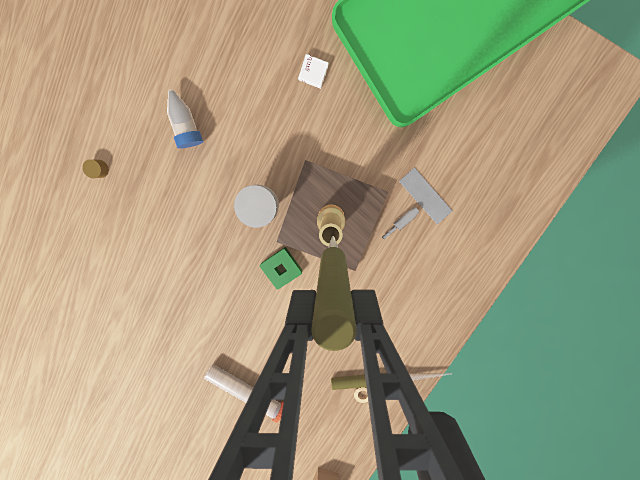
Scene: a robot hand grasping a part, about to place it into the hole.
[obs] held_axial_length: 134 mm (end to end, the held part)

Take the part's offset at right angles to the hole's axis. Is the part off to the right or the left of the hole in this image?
The right

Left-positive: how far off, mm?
-1.7 mm

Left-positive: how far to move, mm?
1.7 mm
